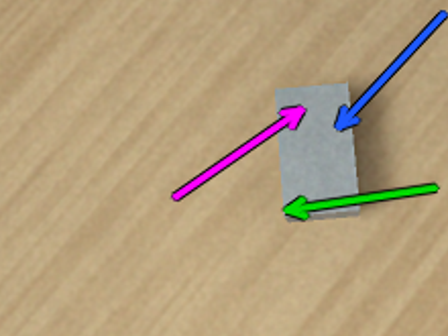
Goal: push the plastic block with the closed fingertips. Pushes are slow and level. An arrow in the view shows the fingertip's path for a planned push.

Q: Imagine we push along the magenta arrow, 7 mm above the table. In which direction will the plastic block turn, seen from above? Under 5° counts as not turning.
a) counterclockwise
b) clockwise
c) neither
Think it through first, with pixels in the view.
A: The push goes from (175, 196) to (300, 110).
In the view, it goes mostly right.
The center of mass is at (317, 153).
The push's line passes above the center of mass.
Pushing right, above the center of mass, turns it clockwise.
Answer: b
